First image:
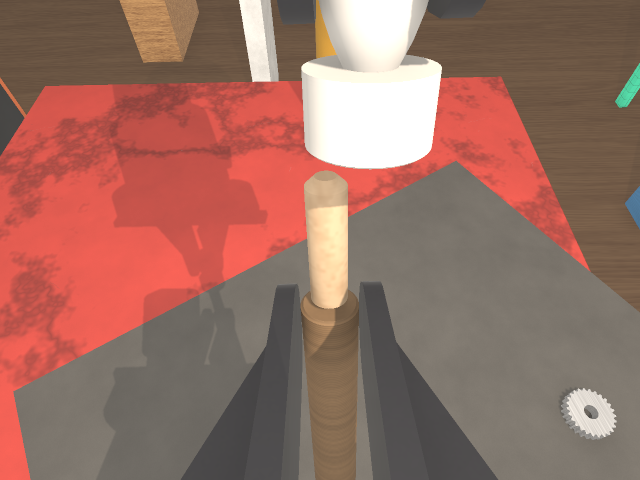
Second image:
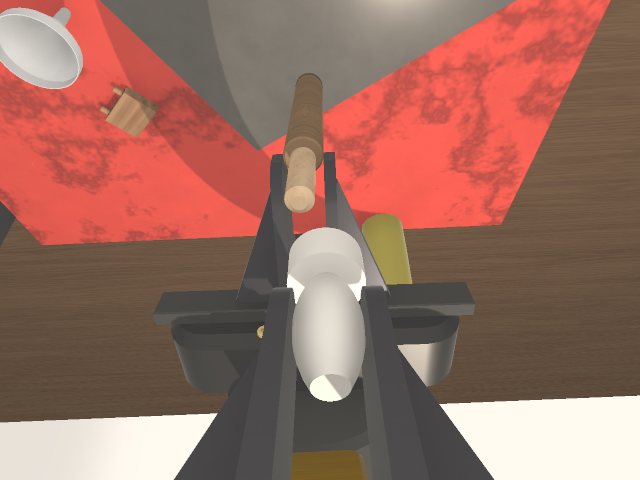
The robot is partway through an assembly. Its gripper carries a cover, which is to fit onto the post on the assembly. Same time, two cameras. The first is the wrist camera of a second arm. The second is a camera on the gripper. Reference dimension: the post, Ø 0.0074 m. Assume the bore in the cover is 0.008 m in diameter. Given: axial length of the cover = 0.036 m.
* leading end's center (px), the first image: (367, 143)
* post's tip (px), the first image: (325, 175)
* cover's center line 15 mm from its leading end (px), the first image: (372, 18)
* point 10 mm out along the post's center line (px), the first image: (323, 115)
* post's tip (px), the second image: (299, 203)
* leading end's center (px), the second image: (325, 257)
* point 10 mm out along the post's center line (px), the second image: (297, 225)
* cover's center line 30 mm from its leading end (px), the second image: (329, 359)
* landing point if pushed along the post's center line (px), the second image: (324, 236)
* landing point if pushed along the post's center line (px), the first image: (365, 203)

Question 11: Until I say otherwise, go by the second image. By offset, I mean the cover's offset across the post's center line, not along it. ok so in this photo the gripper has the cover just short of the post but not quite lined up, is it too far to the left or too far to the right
too far to the right

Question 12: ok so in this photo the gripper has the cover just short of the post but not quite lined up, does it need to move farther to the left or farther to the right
farther to the left

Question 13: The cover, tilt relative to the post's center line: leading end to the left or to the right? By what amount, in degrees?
left, 0.7 deg

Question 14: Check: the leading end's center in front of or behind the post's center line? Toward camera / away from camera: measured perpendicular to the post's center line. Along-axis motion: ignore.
behind

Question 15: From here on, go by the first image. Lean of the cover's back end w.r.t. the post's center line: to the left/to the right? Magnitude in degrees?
right, 0.7 deg

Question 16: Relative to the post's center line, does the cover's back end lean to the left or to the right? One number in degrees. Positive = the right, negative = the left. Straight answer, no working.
0.7
